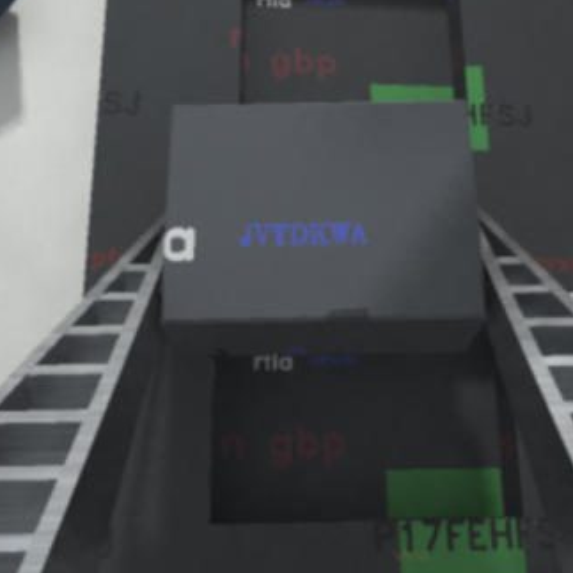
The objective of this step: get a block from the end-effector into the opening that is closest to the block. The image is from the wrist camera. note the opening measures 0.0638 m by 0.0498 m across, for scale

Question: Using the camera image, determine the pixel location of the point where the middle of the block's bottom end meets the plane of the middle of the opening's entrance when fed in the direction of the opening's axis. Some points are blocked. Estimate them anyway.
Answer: (318, 263)
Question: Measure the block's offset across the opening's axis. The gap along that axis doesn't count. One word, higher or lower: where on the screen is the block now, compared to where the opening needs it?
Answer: higher
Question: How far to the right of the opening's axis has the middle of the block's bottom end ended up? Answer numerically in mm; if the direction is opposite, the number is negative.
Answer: -10
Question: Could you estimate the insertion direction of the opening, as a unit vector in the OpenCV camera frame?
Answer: [-0.11, 0.34, 0.94]
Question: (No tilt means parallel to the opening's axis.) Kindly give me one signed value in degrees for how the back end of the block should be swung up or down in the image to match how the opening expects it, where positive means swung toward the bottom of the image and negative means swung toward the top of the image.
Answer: +3.3°
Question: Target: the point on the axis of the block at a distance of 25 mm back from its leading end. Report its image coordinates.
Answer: (321, 213)
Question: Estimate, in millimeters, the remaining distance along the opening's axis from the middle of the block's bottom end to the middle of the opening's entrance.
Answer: Can't tell exactly when looking along the axis: probably 0 to 10 mm. A side view would help.
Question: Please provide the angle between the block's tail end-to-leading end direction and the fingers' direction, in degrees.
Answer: 45.5°
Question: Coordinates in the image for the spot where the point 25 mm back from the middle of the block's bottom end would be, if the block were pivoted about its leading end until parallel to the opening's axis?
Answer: (338, 220)
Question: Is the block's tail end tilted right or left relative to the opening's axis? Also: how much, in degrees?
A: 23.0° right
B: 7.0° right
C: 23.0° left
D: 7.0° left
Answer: D
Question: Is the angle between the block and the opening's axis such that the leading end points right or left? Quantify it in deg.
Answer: right, 7.0°
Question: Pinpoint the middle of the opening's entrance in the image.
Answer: (365, 393)
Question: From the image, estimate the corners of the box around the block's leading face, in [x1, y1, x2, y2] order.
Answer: [188, 164, 460, 354]
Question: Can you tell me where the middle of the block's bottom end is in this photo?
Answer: (322, 255)
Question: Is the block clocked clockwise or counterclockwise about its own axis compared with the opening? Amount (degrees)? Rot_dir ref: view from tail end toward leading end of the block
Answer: clockwise, 0.1°
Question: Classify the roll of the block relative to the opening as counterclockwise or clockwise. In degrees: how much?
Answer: clockwise, 0.1°
